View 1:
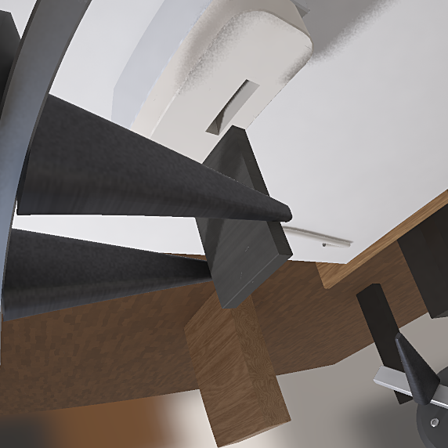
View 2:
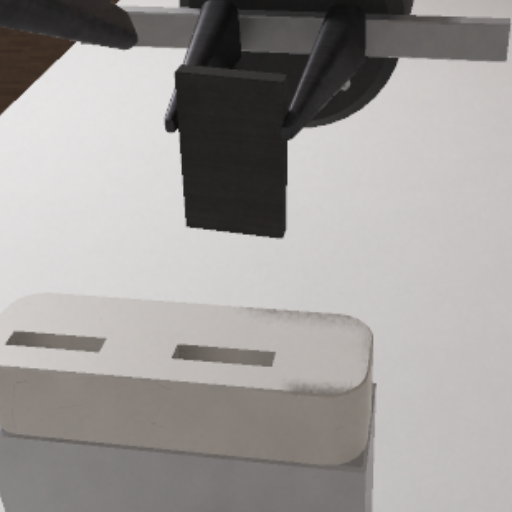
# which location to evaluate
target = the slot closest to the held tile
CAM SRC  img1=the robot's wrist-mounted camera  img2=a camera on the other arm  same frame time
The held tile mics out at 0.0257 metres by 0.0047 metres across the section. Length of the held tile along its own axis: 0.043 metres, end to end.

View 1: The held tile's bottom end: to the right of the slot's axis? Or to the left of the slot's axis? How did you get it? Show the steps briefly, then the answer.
Tip at [213, 157], slot at [231, 108]
Gap along the axis ≈ 31.3 mm
Pushed straight in, it lands at [203, 92]
Its miss has a component of 24.8 px to the left
Scale that way ≈ 2.82 px/mm
Offset = 24.8 / 2.82 = 8.8 mm
Answer: Left
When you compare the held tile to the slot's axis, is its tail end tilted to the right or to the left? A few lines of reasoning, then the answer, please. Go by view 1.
Tip at [213, 157]
30 mm back along its center line: [239, 239]
If it were straight, that would be at [232, 242]
The difference has a component of 8.0 px to the right
At about 3.83 px/mm, that's 8.0 / 3.83 = 2.1 mm
Its tail end leans asin(2.1 / 30) = 4° that way, so its tip points to the left
Answer: Right
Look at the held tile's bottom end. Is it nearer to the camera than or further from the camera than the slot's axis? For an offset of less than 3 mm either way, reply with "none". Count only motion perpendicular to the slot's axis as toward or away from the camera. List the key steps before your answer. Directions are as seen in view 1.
View 1: tip at [213, 157], slot at [231, 108]
View 2: tip at [236, 228], slot at [223, 355]
Let g be the gap along the axis, d the offset away from view 1's camera, and s the offset to the right in view 1
s ≈ -8.8 mm
In view 1 it looks 12.6 mm out along the axis: 0.67 g + 0.74 d + 0.03 s = 12.6
In view 2 it looks 32.1 mm out along the axis: 0.77 g - 0.26 d - 0.58 s = 32.1
Solving: g = 31.3 mm, d = -11.0 mm
Answer: Nearer
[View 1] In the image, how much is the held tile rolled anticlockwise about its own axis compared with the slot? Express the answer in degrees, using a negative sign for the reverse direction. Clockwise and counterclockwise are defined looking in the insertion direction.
-2
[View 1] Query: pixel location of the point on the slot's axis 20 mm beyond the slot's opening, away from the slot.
[240, 146]
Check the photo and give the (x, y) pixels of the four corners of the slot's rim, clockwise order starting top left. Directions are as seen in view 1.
[246, 79], [260, 85], [218, 135], [205, 131]
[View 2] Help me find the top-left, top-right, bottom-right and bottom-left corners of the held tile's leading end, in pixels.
[191, 217], [286, 229], [282, 239], [186, 227]
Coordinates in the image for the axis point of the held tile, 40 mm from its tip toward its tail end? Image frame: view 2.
[231, 85]
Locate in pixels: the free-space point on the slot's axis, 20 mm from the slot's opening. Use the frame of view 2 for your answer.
[217, 294]
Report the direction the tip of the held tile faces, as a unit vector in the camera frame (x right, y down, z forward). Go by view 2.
[-0.01, 0.81, 0.58]
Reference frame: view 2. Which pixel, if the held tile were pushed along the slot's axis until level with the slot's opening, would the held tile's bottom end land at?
[243, 324]
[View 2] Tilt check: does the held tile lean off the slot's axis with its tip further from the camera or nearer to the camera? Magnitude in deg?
Further, 3°
